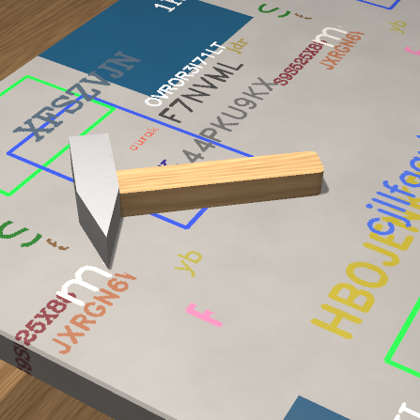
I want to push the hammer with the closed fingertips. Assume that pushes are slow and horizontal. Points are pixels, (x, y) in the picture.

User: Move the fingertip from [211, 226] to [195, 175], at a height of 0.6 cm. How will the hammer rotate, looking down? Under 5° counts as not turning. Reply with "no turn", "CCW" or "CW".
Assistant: CCW
